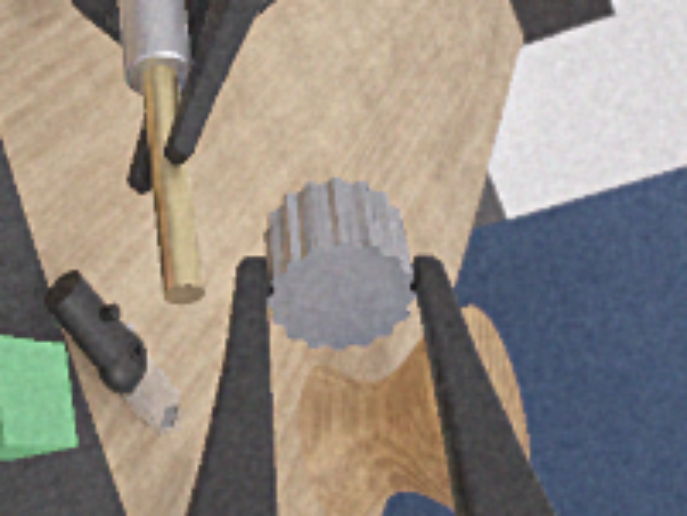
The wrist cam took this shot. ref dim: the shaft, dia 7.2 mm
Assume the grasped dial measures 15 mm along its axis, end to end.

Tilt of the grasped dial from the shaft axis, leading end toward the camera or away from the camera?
Away
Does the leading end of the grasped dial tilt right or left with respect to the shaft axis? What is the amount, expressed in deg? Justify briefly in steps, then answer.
Leading end at [333, 233]
10 mm back along its center line: [339, 277]
If it were straight, that would be at [345, 289]
The difference has a component of 5.5 px left
At about 6.8 px/mm, that's 5.5 / 6.8 = 0.8 mm
Its tail end leans asin(0.8 / 10) = 5° that way, so its leading end points right
Answer: Right, 5°
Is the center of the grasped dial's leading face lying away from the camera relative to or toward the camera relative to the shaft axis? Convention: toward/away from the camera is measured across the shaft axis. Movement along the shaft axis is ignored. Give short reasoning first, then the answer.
Leading end at [333, 233], shaft at [184, 294]
Gap along the axis ≈ 4.8 mm
Pushed straight on, it lands at [328, 207]
Its miss has a component of 63.8 px toward the camera
Scale that way ≈ 3.12 px/mm
Offset = 63.8 / 3.12 = 20.4 mm
Answer: Toward
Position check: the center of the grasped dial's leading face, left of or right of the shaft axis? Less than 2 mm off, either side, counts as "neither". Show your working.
Leading end at [333, 233], shaft at [184, 294]
Gap along the axis ≈ 4.8 mm
Pushed straight on, it lands at [328, 207]
Its miss has a component of 155.9 px right
Scale that way ≈ 6.14 px/mm
Offset = 155.9 / 6.14 = 25.4 mm
Answer: Right
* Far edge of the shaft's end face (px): [187, 304]
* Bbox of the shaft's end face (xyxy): [163, 284, 205, 304]
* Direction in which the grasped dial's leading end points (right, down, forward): [-0.01, -0.65, 0.76]
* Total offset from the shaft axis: 32.6 mm
